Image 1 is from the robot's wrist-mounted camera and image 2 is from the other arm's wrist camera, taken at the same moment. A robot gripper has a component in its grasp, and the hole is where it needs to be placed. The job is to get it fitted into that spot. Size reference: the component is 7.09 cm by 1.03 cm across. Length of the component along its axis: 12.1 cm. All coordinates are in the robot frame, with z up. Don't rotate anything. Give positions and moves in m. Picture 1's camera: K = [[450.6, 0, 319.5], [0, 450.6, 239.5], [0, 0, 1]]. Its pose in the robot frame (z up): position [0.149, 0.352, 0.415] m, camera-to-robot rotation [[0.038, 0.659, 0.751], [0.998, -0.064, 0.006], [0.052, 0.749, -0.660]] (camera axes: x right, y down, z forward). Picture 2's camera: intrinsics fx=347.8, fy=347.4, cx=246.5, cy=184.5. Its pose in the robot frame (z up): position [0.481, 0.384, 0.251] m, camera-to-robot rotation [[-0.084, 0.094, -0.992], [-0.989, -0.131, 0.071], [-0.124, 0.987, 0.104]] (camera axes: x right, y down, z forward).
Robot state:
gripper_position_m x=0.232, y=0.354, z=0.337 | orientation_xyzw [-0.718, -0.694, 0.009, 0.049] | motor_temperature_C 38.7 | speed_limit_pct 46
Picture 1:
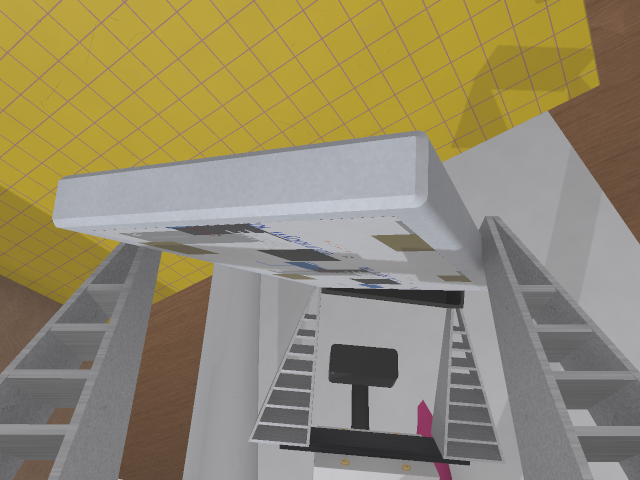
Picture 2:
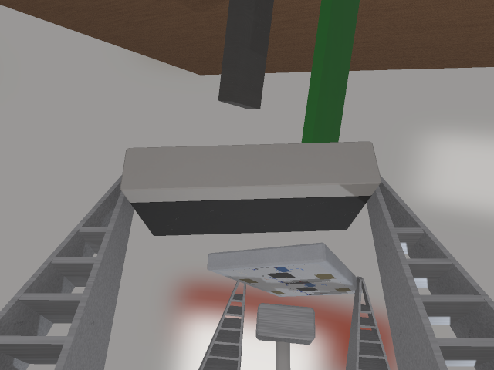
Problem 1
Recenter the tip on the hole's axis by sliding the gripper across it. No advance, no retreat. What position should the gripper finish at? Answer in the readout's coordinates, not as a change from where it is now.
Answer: x=0.233, y=0.360, z=0.339
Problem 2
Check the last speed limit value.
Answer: 46%
